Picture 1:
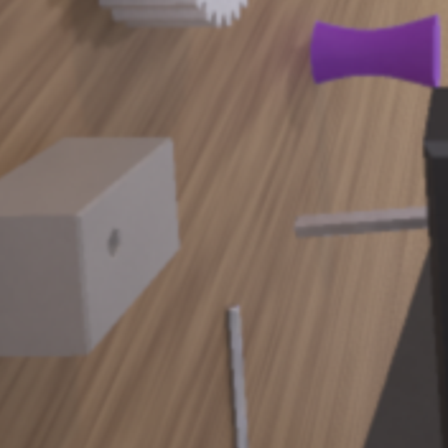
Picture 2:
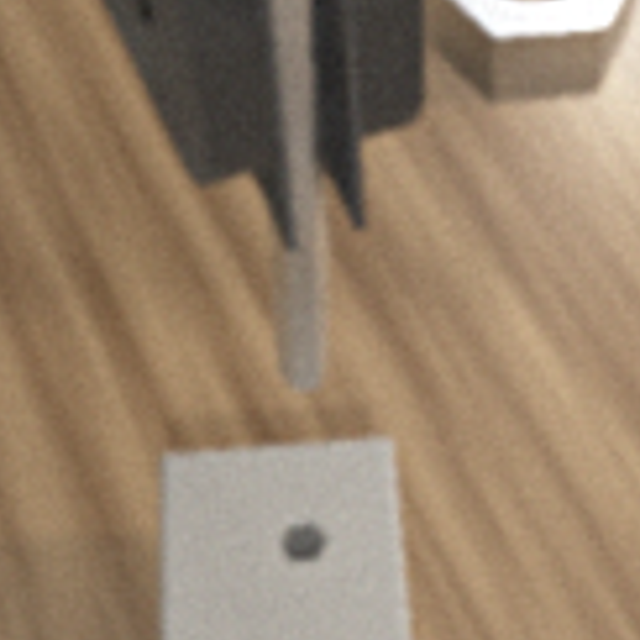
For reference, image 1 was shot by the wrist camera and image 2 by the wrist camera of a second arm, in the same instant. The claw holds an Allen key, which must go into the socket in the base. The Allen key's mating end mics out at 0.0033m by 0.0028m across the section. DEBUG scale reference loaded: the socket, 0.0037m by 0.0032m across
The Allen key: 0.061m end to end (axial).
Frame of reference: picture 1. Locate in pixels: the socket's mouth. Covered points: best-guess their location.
(114,243)

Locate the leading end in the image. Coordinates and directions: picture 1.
(296,227)

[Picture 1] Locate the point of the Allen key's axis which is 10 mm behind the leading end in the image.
(372,221)

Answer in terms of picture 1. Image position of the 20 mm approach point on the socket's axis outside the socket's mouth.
(269,241)

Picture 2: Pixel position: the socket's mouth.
(302,540)

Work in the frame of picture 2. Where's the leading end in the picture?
(303,372)

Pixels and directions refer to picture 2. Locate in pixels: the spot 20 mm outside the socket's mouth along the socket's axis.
(282,391)

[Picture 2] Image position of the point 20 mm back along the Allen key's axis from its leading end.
(295,180)

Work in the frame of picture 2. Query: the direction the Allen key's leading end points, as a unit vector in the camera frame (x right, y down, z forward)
[-0.05, 0.50, 0.86]

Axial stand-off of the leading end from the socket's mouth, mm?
23 mm

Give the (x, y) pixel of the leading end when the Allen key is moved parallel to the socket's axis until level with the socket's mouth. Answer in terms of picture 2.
(323,549)

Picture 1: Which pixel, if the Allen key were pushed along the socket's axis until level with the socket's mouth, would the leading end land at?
(116,229)

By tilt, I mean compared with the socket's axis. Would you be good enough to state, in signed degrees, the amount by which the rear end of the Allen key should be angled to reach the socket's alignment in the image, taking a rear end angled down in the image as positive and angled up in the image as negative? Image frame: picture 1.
+4°

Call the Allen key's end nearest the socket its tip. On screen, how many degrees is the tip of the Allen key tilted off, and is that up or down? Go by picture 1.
4°, down

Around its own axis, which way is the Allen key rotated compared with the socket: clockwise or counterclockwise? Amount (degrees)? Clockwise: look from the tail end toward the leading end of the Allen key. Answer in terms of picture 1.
Unclear from this view: probably between 17 deg clockwise and 15 deg counterclockwise. I'd look again from closer, or from another side.

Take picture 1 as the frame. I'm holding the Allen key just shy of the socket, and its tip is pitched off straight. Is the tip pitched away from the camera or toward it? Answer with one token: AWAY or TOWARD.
TOWARD

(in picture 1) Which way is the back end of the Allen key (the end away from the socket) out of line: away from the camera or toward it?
Away from the camera
